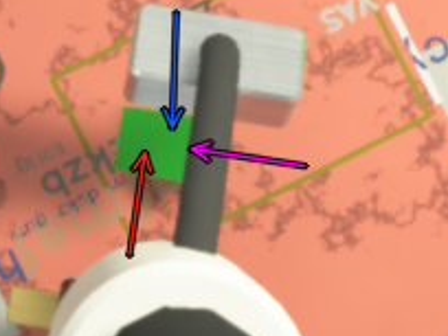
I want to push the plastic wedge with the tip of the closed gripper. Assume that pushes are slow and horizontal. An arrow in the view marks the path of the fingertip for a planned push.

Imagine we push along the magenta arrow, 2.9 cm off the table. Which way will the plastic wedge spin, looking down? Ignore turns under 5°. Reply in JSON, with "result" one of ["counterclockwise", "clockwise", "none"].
{"result": "none"}
